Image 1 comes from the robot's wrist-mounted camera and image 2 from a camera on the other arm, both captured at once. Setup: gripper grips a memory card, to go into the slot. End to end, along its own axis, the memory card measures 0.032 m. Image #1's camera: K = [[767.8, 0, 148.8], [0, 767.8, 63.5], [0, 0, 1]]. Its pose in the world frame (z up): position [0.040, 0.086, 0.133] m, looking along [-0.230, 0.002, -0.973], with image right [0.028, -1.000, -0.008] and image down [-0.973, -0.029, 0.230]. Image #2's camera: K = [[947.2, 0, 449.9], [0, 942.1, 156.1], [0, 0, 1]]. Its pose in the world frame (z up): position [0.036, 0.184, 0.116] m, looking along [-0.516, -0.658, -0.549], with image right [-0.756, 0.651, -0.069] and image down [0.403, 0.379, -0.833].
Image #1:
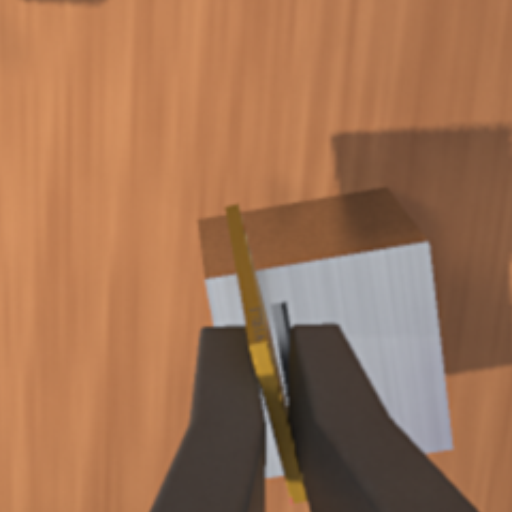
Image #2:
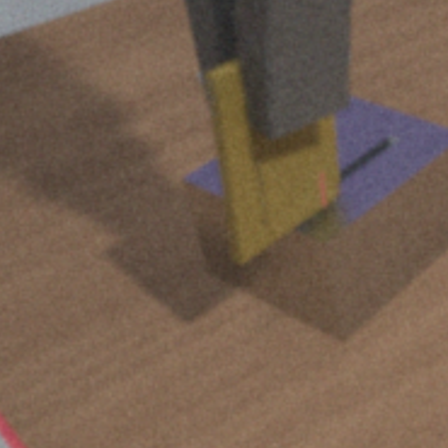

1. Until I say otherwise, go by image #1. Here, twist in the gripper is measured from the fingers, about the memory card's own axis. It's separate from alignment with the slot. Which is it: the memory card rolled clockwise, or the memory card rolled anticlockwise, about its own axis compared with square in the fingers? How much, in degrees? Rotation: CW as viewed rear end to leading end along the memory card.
Anticlockwise, 13°
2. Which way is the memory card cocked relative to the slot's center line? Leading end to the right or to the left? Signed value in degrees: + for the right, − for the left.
1
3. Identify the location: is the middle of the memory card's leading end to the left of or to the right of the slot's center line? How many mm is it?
Left, 2.4 mm
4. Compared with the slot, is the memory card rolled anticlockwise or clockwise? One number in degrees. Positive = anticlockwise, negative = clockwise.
4
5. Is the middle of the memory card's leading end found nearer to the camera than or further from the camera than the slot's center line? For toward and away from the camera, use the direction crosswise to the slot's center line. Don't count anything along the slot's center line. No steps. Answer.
Nearer
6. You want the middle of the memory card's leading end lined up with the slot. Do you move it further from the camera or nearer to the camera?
Further
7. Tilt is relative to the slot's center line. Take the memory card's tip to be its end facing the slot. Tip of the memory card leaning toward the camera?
Yes
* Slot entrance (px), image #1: (289, 369)
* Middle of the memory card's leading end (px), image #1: (248, 270)
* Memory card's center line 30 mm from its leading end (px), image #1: (277, 414)
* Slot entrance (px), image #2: (351, 168)
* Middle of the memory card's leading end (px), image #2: (289, 226)
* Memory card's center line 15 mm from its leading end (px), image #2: (280, 147)
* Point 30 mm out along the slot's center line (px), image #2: (328, 16)
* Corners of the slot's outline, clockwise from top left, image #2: (298, 200), (389, 135), (400, 139), (309, 205)
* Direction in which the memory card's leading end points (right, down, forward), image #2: [0.00, 0.87, 0.50]
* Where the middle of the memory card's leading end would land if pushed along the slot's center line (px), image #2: (290, 232)
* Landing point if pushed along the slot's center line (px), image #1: (247, 267)
